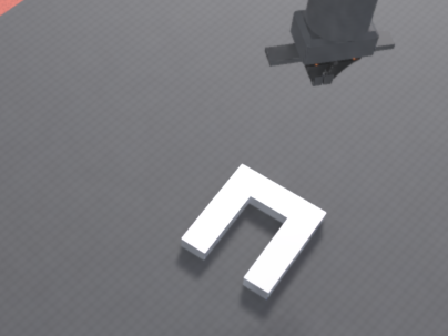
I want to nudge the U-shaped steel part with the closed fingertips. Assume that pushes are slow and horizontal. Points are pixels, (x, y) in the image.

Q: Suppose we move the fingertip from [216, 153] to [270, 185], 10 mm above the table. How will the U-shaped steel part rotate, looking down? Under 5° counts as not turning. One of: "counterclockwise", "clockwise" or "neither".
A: clockwise
